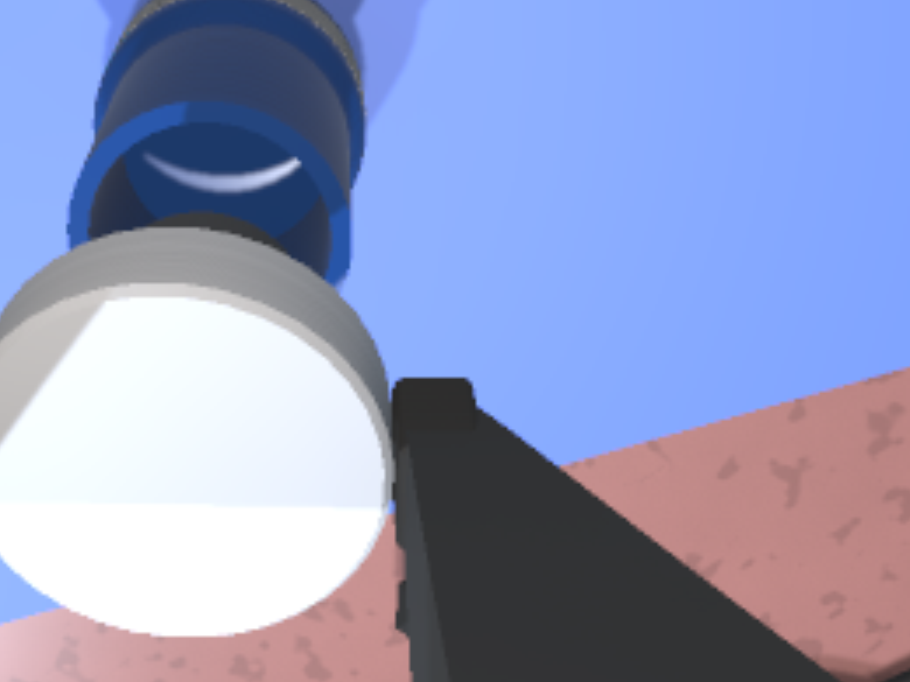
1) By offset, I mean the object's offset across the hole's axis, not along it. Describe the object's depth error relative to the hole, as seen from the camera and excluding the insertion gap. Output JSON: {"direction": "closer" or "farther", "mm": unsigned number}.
{"direction": "farther", "mm": 0.9}

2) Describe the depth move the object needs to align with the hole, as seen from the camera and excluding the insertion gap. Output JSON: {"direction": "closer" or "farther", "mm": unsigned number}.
{"direction": "closer", "mm": 0.9}

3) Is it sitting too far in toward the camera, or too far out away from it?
Too far out away from it

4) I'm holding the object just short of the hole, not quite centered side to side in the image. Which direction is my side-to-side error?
Rightward.

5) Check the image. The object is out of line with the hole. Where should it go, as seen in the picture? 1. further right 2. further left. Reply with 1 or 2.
2

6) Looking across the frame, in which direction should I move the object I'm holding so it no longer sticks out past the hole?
To the left.

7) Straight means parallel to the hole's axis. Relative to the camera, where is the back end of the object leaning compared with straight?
Away from the camera
